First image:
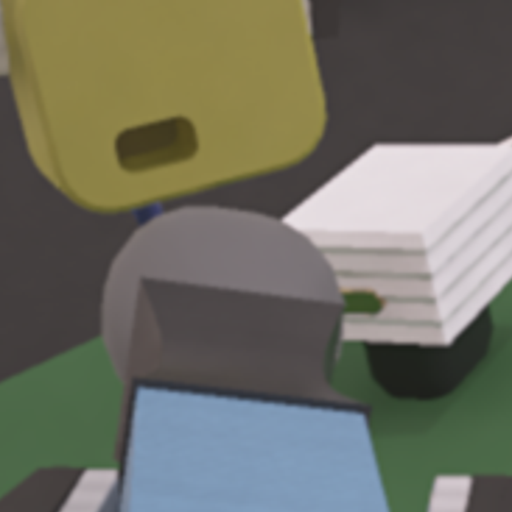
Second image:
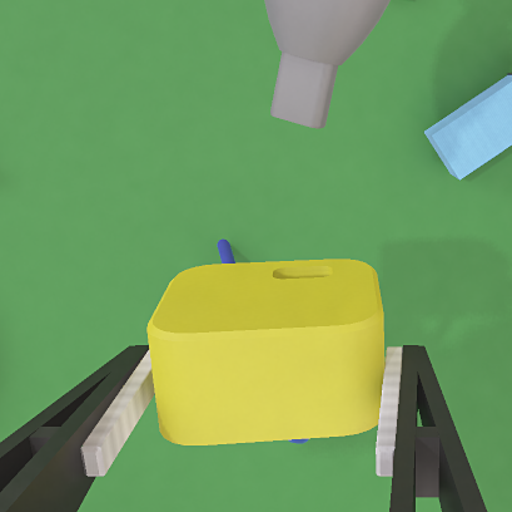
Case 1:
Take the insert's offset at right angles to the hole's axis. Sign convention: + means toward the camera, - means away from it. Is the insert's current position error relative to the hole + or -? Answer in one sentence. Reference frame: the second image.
The error is -.
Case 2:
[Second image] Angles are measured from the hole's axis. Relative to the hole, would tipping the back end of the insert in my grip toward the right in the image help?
No
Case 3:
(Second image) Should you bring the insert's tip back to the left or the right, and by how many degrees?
The right, 15°
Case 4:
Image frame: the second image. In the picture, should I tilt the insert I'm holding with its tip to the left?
No
